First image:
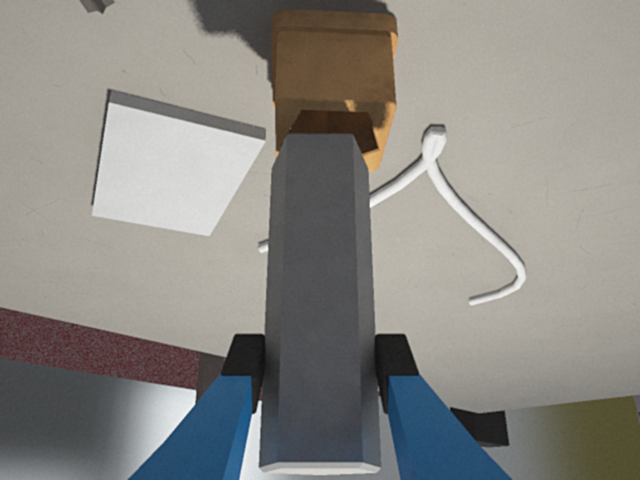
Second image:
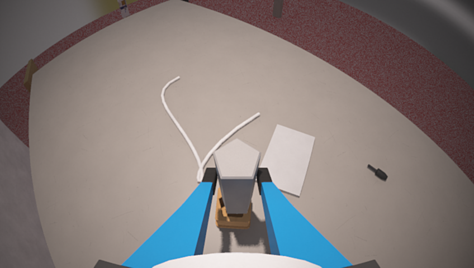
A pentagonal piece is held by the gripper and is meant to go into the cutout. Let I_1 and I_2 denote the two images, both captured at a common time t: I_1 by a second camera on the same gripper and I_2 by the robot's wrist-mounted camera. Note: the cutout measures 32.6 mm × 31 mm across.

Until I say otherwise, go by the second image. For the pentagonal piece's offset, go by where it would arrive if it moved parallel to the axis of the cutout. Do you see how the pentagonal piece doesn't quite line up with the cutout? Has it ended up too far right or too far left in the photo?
It's ended up too far right.
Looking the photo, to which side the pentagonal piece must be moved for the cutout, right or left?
Left
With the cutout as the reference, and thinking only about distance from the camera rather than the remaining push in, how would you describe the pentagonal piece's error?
Further from the camera than the target
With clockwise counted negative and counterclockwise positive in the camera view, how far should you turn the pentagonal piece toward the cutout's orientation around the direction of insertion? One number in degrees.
-3.5°
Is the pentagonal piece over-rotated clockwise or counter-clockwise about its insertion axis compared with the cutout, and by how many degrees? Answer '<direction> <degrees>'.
counter-clockwise 3.5
